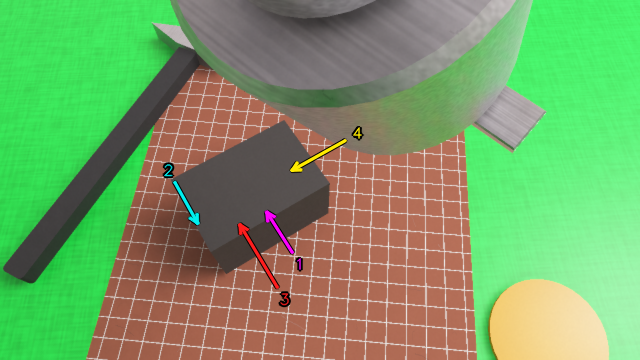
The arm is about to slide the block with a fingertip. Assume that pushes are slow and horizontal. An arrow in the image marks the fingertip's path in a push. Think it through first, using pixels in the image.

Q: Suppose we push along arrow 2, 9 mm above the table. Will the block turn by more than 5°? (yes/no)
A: Center of mass: [255, 197]
Path: [174, 182] to [197, 223]
Looking along the push, its line passes 48 mm right of the center of mass.
Pushing on the right turns it counterclockwise.
Answer: yes
